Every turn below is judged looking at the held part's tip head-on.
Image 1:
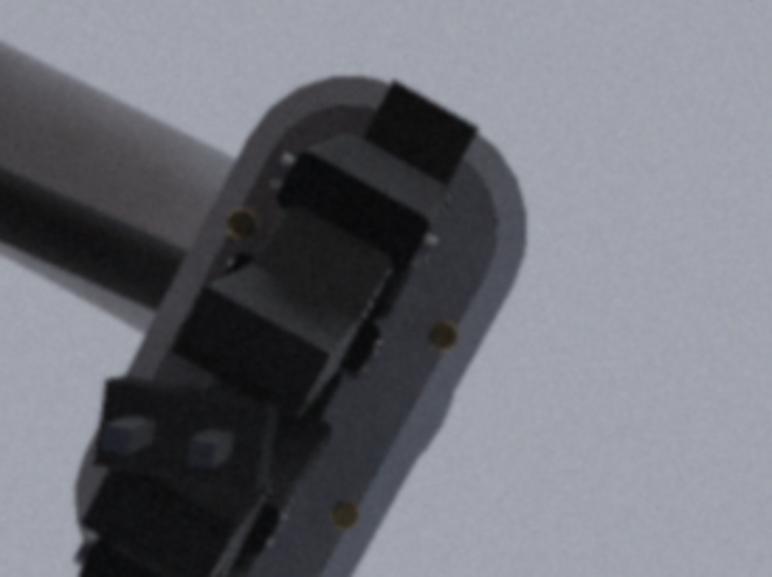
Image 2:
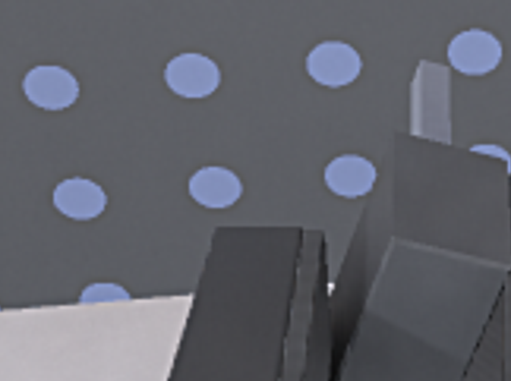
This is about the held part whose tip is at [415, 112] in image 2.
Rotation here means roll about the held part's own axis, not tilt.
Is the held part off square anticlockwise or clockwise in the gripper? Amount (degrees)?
anticlockwise, 19°

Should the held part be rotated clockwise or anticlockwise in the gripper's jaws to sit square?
clockwise
